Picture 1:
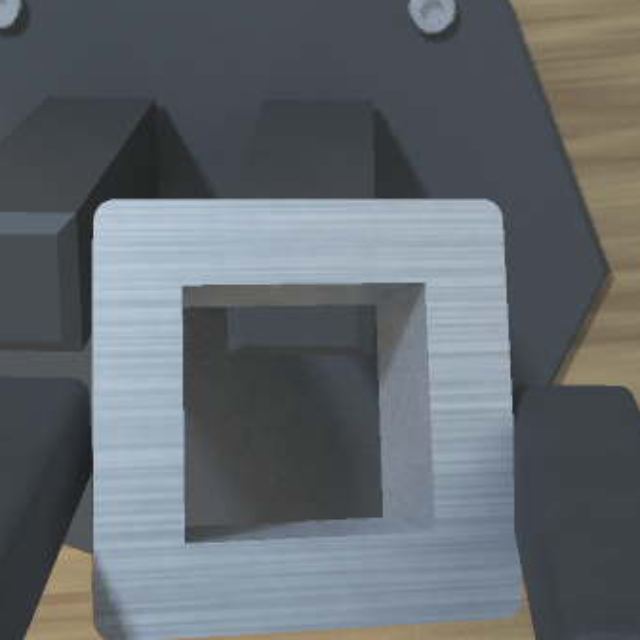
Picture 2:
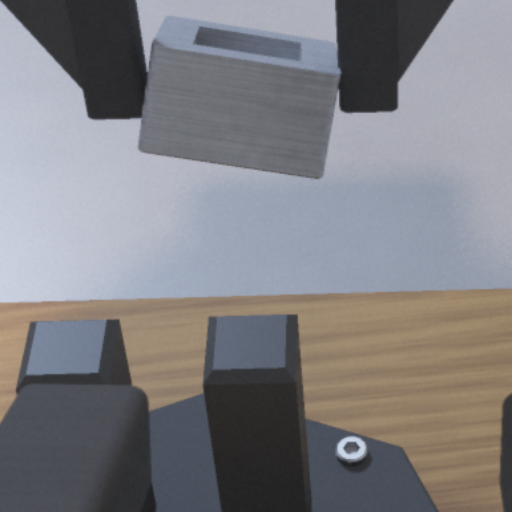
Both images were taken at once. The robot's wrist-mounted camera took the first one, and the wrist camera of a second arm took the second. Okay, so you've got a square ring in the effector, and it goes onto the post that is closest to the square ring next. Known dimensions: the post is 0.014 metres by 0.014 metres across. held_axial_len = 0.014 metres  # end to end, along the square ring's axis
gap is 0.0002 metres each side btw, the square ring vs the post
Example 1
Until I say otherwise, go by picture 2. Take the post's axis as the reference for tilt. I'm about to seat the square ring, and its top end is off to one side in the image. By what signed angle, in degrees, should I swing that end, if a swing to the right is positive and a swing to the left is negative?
-14°
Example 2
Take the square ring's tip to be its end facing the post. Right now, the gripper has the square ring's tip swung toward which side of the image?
Left
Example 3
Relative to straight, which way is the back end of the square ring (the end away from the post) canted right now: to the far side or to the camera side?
Far side
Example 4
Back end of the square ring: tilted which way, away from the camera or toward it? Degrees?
Away from the camera, 25°
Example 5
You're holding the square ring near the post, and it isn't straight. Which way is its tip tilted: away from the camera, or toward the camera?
toward
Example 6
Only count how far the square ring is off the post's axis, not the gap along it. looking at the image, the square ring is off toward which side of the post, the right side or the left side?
the right side
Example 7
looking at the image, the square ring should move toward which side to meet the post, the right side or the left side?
the left side
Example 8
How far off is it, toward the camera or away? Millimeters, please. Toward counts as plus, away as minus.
-5 mm
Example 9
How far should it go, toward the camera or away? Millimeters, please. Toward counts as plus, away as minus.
+5 mm
